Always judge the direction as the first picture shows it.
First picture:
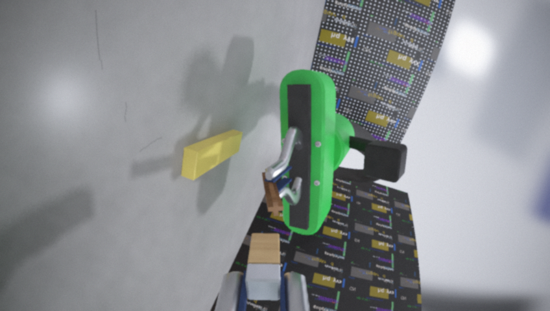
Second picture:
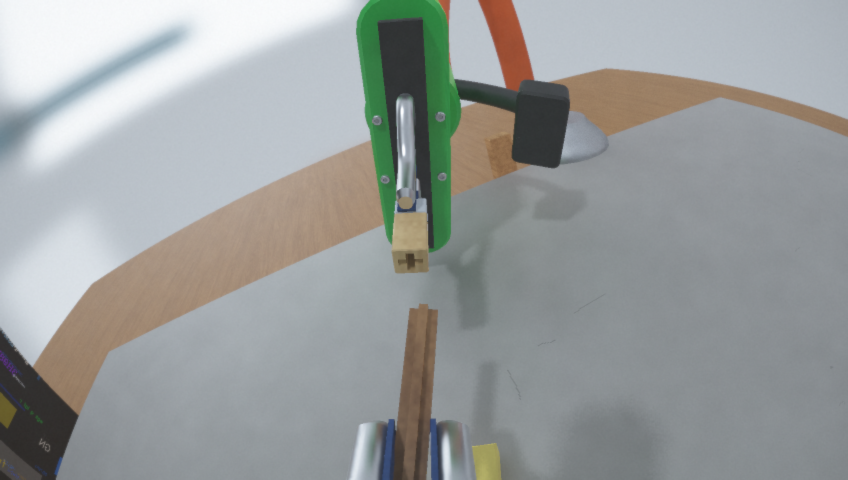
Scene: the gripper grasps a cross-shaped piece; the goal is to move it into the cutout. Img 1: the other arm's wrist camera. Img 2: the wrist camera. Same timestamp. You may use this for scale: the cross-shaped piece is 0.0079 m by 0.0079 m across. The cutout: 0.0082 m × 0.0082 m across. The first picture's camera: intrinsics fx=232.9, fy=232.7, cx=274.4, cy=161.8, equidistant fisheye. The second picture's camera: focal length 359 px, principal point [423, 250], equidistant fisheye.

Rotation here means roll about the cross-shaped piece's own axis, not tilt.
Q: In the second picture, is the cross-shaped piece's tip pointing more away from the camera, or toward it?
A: away

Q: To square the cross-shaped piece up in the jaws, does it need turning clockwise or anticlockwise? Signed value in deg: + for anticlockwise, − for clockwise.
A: 0
